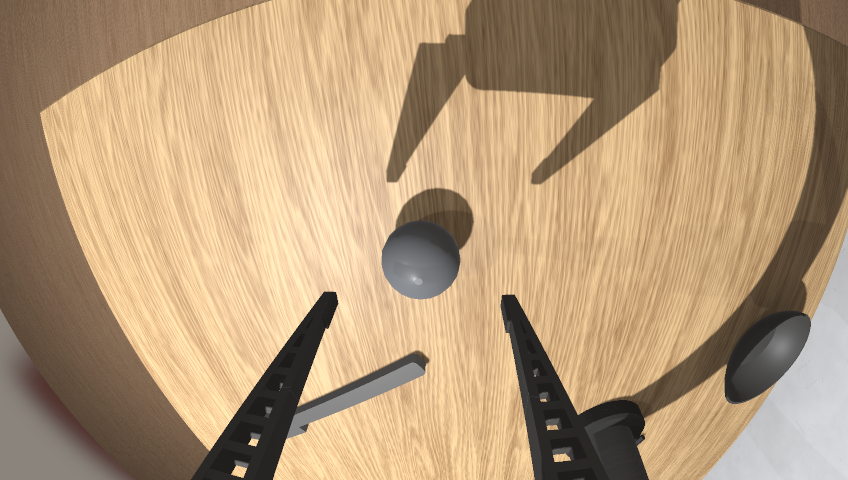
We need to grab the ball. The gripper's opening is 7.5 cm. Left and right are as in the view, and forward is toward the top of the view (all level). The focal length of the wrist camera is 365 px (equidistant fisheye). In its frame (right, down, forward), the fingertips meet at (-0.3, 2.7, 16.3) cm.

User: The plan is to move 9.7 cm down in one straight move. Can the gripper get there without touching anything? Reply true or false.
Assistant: false
